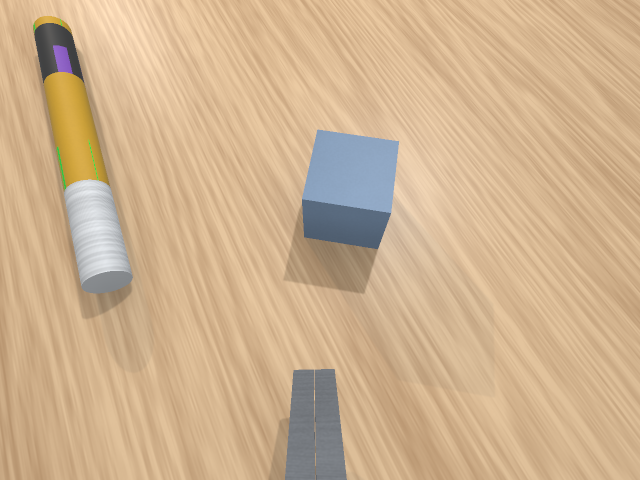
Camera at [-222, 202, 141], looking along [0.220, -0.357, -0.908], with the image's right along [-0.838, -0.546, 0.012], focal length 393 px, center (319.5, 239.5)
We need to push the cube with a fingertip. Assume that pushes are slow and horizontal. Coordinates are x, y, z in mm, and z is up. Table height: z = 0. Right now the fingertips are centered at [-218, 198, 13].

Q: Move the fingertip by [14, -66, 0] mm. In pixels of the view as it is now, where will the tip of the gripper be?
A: [379, 217]

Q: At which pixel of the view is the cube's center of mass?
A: [348, 191]

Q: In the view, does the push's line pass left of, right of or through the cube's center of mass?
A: Right of it

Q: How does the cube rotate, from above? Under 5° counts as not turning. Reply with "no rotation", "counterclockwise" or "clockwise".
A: counterclockwise
